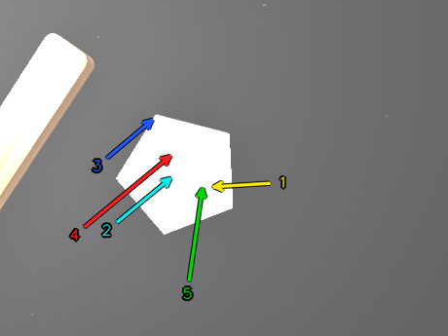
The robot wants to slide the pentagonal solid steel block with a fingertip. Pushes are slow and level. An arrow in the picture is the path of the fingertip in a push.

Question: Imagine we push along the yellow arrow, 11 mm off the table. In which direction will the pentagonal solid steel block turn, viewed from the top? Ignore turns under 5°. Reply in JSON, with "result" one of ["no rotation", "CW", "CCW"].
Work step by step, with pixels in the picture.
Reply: The push goes from (269, 183) to (214, 186).
In the picture, it goes mostly left.
The center of mass is at (179, 172).
The push's line passes below the center of mass.
Pushing left, below the center of mass, turns it clockwise.
Answer: {"result": "CW"}
